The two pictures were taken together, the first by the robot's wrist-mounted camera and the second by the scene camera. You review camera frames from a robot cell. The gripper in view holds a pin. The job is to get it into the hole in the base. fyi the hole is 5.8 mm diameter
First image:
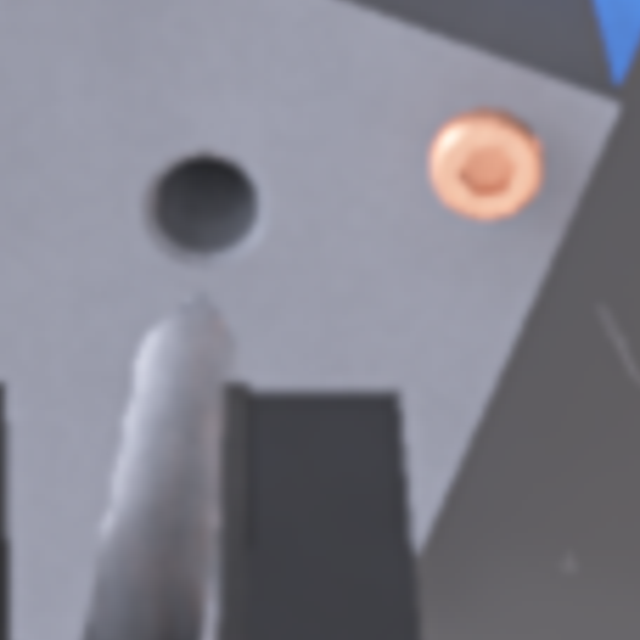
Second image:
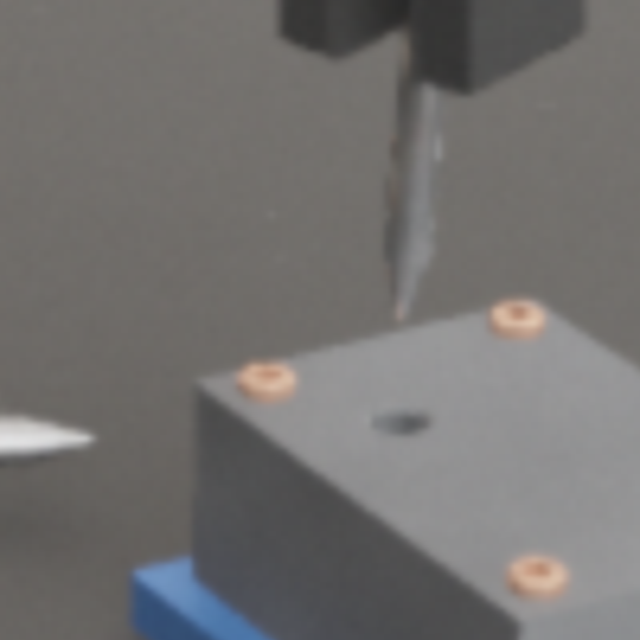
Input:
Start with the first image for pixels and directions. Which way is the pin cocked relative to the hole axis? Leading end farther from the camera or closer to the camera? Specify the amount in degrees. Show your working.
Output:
If it were straight, the pin would be seen about 24° from end-on
It's seen about 26° from end-on
Its rear end leans 26 - 24 = 2° farther from the camera, so its leading end points closer to the camera
Final answer: closer, 2°

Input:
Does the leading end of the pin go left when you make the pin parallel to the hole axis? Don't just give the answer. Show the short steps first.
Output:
Leading end at (202, 297)
30 mm back along its center line: (150, 595)
If it were straight, that would be at (189, 576)
The difference has a component of 37.9 px left
At about 23.26 px/mm, that's 37.9 / 23.26 = 1.6 mm
Its rear end leans asin(1.6 / 30) = 3° that way, so its leading end points right
Final answer: yes
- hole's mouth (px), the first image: (205, 209)
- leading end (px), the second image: (400, 318)
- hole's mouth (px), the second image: (398, 420)
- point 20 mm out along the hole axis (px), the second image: (401, 242)
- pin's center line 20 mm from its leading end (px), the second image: (416, 139)
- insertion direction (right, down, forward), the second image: [0.01, 0.94, 0.35]
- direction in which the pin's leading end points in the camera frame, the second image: [-0.05, 0.93, 0.36]
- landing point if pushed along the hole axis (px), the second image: (399, 419)
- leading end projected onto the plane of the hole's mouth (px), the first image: (206, 211)
